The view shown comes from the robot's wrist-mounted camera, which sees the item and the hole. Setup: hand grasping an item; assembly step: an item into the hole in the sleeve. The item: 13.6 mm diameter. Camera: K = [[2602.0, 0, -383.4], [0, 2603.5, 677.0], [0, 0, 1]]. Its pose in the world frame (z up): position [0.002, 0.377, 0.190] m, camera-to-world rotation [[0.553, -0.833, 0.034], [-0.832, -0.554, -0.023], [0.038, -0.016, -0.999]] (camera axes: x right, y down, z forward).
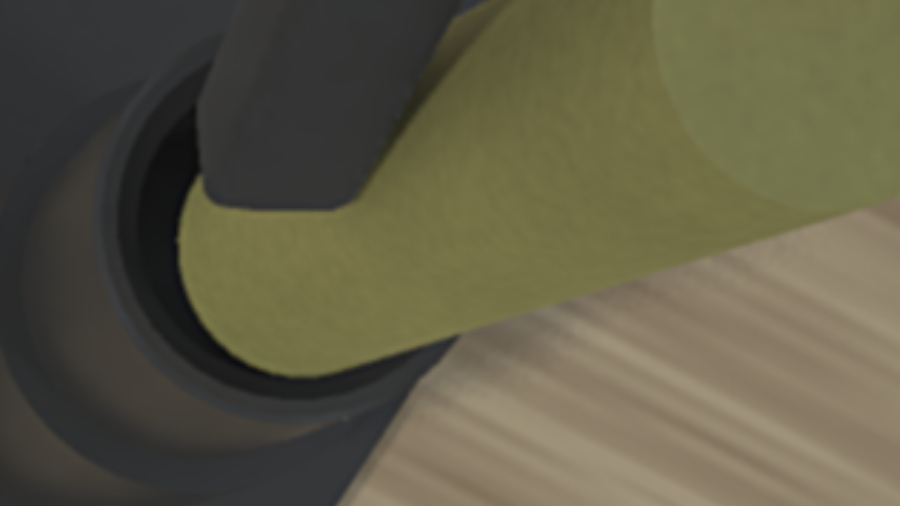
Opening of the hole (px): [295, 220]
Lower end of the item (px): [299, 250]
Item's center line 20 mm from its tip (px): [484, 171]
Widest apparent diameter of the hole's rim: 307 px
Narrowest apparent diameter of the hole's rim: 300 px
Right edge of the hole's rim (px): [447, 221]
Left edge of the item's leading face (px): [179, 246]
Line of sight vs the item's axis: 26°
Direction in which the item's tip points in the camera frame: [-0.17, 0.02, 0.99]
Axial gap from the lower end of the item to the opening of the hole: 1.0 mm
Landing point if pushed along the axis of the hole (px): [293, 253]

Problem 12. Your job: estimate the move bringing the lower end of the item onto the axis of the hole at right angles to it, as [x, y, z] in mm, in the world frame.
[1.6, 0.9, 0.0]

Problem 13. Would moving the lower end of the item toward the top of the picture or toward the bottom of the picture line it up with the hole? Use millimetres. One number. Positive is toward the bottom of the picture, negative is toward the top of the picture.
-1.8

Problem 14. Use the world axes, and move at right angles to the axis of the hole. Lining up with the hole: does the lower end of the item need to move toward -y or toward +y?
+y

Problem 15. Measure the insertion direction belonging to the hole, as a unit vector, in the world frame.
[0.00, 0.00, -1.00]

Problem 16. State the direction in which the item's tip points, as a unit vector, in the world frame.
[-0.08, 0.11, -0.99]

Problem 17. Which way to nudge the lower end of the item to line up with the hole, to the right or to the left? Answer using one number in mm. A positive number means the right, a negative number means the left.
0.1

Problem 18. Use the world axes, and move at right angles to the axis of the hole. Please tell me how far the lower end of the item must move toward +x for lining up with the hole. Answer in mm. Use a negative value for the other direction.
1.6

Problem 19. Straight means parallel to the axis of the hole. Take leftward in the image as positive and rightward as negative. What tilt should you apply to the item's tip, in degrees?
-7°

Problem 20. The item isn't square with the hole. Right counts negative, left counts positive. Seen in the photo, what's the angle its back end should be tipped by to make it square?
7°
